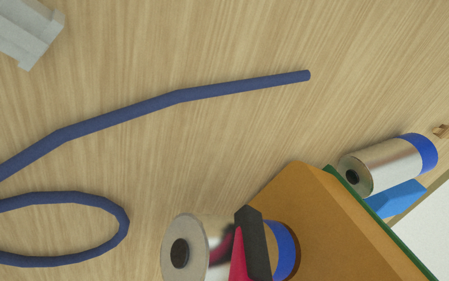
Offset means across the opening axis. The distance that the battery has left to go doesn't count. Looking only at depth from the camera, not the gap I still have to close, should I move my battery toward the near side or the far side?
Toward the far side.
